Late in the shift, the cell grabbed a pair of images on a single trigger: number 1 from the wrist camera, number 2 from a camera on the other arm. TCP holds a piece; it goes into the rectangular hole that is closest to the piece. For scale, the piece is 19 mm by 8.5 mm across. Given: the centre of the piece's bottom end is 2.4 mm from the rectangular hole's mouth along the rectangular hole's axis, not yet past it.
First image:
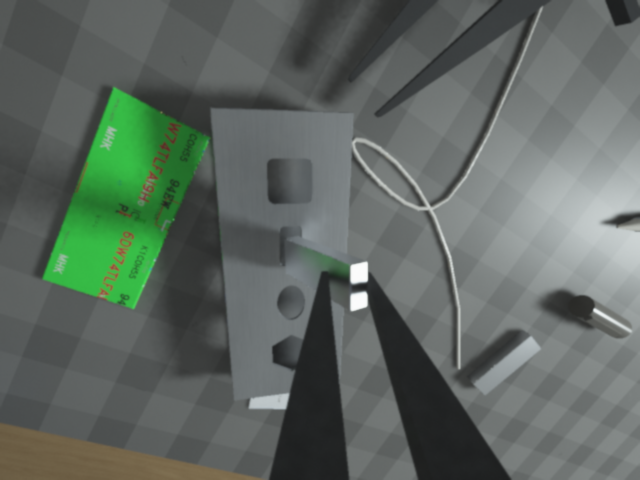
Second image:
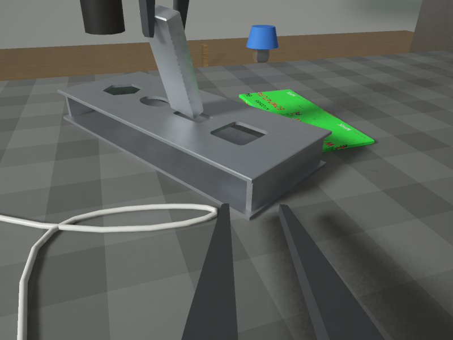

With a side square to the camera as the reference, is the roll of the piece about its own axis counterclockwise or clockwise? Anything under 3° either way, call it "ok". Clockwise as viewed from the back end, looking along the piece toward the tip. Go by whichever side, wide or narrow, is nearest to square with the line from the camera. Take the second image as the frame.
counterclockwise
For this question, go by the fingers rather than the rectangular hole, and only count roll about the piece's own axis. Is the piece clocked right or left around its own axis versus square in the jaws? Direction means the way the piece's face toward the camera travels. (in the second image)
right
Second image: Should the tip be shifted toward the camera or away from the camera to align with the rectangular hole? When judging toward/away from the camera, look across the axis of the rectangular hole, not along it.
toward
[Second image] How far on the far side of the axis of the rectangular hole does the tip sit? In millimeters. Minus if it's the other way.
+2.5
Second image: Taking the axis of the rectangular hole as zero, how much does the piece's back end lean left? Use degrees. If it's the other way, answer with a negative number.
+10.8
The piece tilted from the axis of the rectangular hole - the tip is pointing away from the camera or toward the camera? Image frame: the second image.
away
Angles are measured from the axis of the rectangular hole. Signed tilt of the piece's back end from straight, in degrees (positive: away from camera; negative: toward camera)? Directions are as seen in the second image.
-18.7°
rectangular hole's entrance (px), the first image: [290, 246]
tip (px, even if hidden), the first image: [291, 254]
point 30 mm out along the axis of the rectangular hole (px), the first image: [297, 269]
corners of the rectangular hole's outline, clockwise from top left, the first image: [279, 227], [301, 226], [301, 264], [280, 265]
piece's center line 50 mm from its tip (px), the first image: [348, 281]
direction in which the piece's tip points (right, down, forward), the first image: [-0.52, -0.18, 0.83]
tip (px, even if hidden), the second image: [187, 109]
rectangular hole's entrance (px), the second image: [192, 115]
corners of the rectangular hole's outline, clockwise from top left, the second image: [172, 112], [187, 108], [213, 117], [198, 123]
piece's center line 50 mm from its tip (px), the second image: [162, 25]
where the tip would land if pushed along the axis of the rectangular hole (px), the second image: [187, 113]
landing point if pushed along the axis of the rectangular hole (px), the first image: [291, 252]
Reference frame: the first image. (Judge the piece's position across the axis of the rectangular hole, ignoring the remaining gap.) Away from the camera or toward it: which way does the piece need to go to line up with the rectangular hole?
toward
